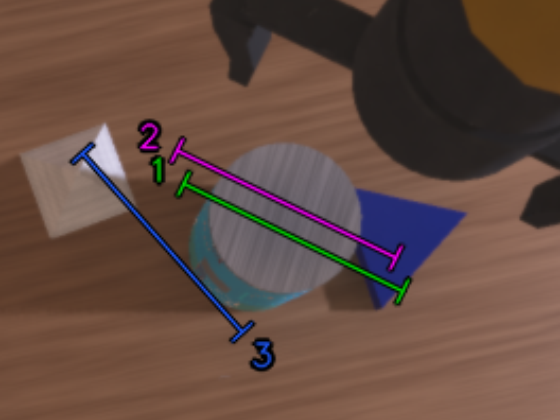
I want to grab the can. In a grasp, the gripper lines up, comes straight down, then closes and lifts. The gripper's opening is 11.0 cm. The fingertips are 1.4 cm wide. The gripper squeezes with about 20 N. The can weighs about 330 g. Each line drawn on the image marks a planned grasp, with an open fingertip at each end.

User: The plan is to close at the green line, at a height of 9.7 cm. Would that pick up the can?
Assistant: Yes
